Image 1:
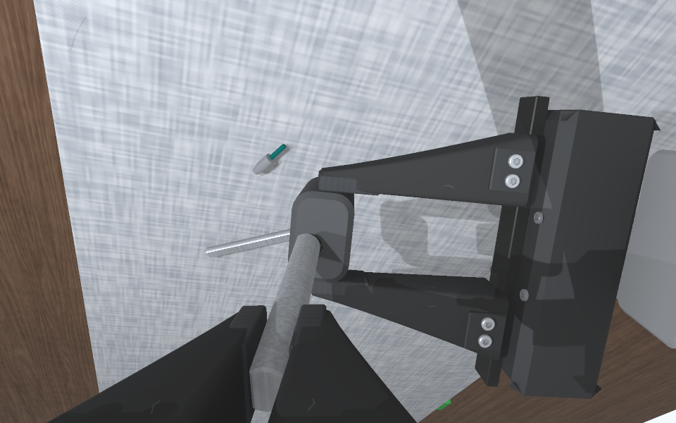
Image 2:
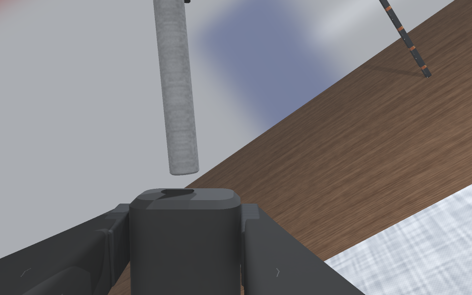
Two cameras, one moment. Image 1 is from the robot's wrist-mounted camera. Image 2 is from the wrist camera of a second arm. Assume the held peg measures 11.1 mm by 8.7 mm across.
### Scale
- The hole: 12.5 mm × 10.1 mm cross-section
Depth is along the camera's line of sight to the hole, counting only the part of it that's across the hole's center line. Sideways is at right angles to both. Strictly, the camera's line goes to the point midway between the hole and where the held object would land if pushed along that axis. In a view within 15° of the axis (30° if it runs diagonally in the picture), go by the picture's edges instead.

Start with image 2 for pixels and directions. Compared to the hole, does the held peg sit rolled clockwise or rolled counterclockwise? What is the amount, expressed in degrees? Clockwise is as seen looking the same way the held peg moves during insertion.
7.3° counterclockwise
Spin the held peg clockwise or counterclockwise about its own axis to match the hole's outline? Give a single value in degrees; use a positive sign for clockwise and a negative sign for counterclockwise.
7.3
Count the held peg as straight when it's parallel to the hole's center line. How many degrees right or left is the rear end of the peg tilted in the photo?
4.7° left.
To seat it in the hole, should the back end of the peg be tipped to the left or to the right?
right
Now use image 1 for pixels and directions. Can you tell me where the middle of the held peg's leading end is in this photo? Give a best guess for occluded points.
[306, 246]
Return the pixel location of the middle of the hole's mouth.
[307, 248]
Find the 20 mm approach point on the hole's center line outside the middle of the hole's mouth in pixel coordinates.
[302, 262]
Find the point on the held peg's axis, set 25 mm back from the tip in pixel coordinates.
[299, 271]
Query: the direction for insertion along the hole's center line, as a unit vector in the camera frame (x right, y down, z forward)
[0.03, -0.19, 0.98]
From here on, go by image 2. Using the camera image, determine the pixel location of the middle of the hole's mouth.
[177, 191]
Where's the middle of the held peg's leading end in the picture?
[184, 173]
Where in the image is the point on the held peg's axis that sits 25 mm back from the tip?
[178, 106]
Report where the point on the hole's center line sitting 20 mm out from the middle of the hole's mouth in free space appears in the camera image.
[177, 138]
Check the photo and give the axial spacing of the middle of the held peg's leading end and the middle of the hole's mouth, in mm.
7
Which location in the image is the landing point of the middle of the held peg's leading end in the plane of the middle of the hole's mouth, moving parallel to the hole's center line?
[185, 191]
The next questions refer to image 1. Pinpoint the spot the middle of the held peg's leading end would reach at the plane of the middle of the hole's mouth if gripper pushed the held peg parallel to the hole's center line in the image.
[307, 241]
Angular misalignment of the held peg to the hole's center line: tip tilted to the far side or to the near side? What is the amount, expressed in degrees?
4.4° to the near side
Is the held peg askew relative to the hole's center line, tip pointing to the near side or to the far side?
near side
